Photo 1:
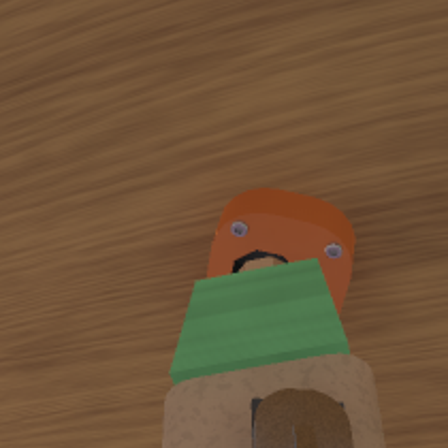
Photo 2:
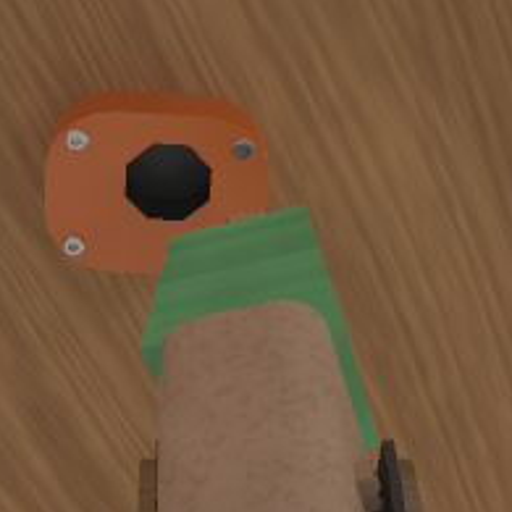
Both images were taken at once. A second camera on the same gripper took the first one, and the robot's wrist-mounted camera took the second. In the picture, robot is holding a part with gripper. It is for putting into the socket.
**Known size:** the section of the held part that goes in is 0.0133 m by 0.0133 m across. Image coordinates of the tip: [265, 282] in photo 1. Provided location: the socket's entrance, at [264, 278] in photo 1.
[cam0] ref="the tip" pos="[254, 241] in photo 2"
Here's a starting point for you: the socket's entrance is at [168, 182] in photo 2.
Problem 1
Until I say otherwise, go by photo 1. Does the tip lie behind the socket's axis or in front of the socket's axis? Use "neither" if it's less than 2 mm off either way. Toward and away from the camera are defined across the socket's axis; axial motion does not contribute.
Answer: In front
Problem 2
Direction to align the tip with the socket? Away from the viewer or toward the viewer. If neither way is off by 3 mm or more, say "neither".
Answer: Away
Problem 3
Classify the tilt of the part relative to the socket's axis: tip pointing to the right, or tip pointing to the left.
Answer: Left
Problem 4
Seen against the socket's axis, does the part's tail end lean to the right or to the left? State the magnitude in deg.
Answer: Right, 10°
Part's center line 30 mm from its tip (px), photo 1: [272, 387]
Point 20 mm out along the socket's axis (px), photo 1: [251, 334]
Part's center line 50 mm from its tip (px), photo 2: [271, 476]
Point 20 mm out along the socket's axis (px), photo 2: [167, 235]
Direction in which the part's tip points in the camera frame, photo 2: [0.00, -0.77, 0.64]
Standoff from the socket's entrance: 19.3 mm
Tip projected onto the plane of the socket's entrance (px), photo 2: [248, 190]
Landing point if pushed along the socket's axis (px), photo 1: [277, 229]
